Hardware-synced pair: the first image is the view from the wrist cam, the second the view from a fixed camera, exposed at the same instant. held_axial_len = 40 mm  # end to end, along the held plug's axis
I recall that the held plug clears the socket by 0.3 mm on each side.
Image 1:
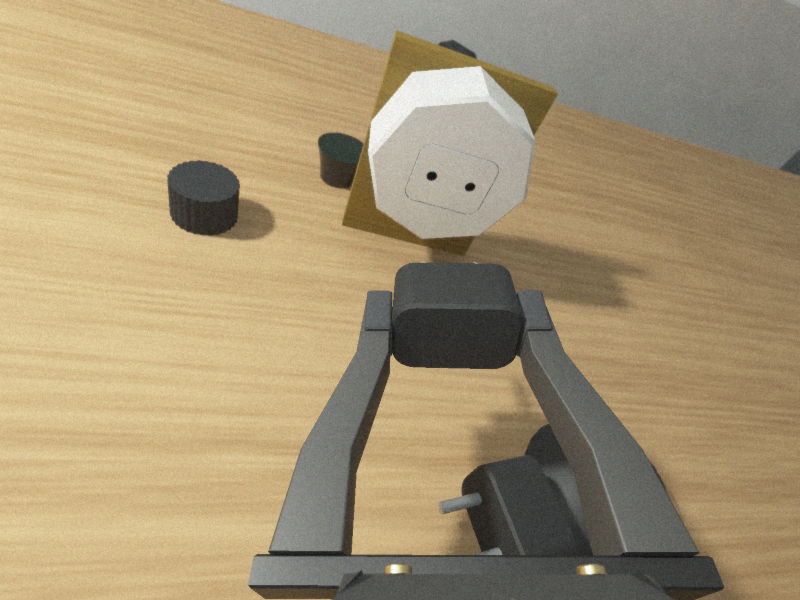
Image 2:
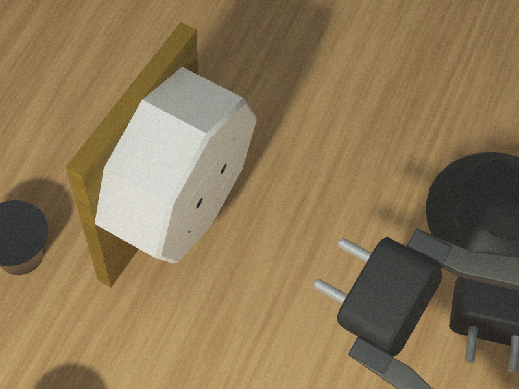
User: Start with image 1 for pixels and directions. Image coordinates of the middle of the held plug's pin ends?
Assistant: (448, 266)

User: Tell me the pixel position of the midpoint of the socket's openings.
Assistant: (451, 181)

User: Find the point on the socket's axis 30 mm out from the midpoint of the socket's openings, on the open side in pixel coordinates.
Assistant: (456, 222)

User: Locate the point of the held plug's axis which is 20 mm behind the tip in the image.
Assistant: (451, 299)

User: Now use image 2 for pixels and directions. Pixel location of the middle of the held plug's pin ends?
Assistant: (327, 262)

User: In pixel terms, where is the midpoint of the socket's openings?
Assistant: (211, 185)

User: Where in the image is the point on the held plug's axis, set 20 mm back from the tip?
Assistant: (371, 286)

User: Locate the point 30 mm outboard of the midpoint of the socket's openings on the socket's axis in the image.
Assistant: (274, 219)

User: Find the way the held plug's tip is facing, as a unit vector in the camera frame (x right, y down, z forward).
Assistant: [-0.81, -0.44, 0.39]

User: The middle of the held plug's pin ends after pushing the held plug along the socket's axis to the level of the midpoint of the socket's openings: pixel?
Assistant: (204, 195)

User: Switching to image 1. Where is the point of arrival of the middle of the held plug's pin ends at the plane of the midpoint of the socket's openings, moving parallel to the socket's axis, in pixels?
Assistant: (440, 179)

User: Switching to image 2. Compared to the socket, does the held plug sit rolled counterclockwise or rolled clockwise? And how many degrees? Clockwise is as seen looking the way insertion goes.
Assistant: 18.2 deg counterclockwise

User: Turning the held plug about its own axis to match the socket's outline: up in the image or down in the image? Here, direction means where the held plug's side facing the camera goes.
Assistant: up

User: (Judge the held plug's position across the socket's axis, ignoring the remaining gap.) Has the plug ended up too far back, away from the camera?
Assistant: No

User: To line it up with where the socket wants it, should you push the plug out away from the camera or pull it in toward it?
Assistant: Push out

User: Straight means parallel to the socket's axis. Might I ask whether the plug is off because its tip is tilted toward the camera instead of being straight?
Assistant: No

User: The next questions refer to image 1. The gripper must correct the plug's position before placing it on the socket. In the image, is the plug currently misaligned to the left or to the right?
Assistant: To the left

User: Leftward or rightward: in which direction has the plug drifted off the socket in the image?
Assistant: Leftward
